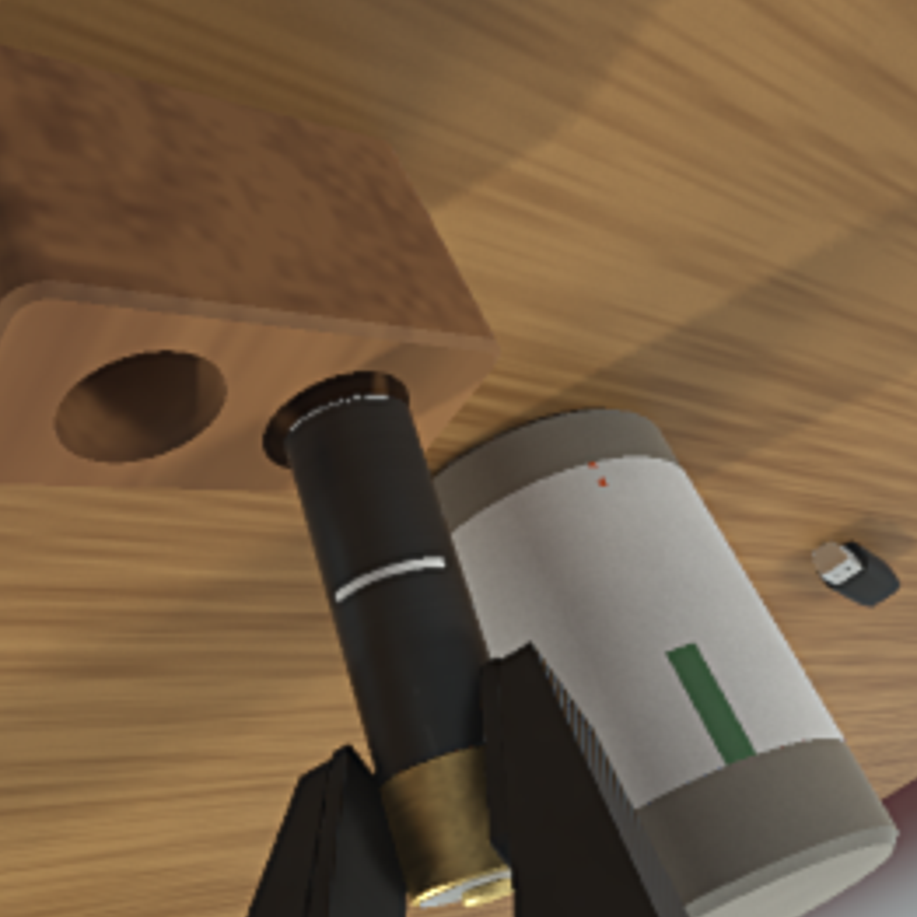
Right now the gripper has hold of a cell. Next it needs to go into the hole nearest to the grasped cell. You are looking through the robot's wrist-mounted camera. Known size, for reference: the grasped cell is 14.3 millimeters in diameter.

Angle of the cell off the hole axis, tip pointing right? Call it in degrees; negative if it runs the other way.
6
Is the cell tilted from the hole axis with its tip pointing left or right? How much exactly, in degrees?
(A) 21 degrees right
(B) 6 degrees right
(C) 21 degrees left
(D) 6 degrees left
B
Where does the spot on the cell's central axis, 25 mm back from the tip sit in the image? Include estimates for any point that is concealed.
x=411, y=638
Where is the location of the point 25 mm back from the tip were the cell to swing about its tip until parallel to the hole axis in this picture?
x=433, y=620
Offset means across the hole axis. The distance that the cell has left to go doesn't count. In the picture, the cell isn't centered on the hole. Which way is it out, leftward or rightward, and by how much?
Rightward, 1 mm
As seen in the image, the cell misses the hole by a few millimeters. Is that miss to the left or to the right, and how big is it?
To the right, 1 mm
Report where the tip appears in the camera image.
x=347, y=427
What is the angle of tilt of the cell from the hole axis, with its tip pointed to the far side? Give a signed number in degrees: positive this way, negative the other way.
-6
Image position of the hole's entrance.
x=336, y=422
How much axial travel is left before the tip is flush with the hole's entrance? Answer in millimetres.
1 mm
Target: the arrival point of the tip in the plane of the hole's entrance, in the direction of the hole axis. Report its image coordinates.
x=343, y=419
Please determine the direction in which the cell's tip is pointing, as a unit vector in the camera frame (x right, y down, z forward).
[-0.29, -0.87, 0.40]
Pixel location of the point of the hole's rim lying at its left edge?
x=265, y=453
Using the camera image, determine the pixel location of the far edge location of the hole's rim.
x=353, y=459
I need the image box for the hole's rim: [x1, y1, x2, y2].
[262, 370, 409, 470]
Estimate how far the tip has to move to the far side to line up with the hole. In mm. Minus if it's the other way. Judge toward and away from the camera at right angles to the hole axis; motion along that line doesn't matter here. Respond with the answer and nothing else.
0
